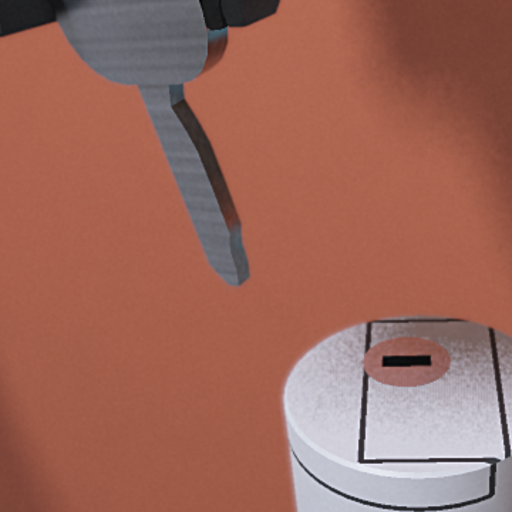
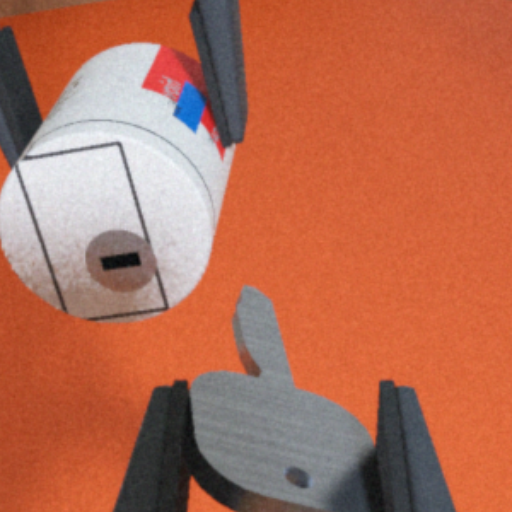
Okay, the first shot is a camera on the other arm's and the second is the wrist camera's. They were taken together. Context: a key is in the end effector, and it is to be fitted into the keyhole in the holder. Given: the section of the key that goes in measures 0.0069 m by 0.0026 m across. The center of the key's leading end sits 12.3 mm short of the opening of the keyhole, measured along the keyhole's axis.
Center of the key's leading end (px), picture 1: (239, 281)
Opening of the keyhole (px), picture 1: (406, 361)
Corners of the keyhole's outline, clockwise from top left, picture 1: (382, 356), (431, 355), (431, 366), (381, 367)
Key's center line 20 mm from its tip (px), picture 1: (189, 150)
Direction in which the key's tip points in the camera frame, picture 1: [0.23, 0.78, 0.58]
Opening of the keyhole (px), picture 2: (120, 261)
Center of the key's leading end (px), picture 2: (247, 292)
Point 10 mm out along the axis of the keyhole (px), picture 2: (109, 290)
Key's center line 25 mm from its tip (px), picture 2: (266, 375)
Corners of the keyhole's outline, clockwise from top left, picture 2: (99, 257), (138, 251), (142, 265), (103, 271)
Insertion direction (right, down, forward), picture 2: [0.09, -0.46, 0.88]
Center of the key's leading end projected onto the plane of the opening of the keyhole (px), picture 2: (253, 256)
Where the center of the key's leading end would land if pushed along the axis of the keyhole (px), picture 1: (250, 353)
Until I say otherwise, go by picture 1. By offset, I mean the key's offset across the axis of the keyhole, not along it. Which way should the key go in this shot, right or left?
It should go right.
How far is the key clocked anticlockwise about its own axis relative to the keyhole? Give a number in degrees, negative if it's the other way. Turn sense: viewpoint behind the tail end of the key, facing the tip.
-33
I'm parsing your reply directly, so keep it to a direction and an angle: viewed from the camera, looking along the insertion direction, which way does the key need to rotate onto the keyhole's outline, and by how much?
counterclockwise 33°
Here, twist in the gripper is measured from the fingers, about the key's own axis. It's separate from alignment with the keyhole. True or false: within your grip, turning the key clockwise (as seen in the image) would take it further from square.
True
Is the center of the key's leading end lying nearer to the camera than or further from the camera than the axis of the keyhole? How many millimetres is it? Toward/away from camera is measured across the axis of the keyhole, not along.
Further, 5.6 mm
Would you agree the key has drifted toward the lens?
No
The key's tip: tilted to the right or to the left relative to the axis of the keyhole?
Right
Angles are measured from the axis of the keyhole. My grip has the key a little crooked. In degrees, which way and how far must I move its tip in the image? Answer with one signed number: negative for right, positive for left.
12°
